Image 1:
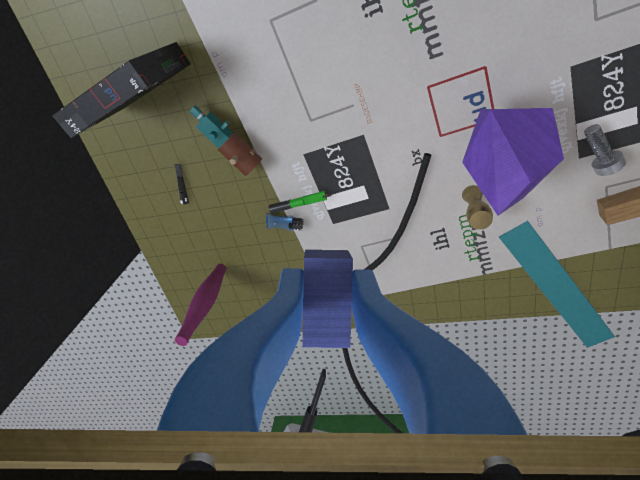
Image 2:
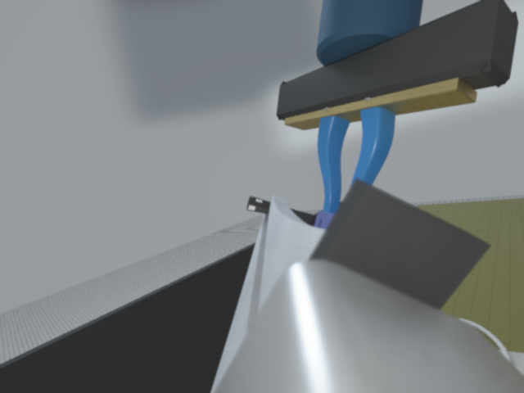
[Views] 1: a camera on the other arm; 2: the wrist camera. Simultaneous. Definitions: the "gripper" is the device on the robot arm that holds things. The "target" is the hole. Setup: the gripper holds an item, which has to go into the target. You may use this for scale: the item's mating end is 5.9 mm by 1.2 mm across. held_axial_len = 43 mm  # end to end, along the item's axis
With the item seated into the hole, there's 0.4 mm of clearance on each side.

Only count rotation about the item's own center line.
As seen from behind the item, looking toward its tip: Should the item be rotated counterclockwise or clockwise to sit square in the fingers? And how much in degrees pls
21° clockwise
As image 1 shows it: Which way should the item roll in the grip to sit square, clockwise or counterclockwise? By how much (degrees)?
21° counterclockwise
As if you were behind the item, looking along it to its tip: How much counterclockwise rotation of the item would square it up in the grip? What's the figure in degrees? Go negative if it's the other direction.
-21
